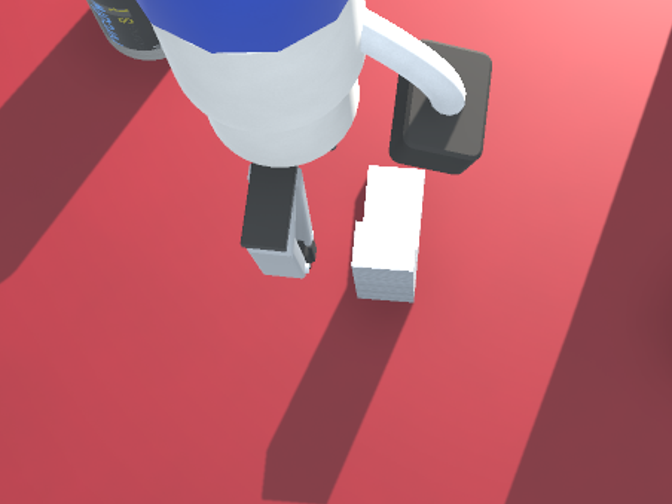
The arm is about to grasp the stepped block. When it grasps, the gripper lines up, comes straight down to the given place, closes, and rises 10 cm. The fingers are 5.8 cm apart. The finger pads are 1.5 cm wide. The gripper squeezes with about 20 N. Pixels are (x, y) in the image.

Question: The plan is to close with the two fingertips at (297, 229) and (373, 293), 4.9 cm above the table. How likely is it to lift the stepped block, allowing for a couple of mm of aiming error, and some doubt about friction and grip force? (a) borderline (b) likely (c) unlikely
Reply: c
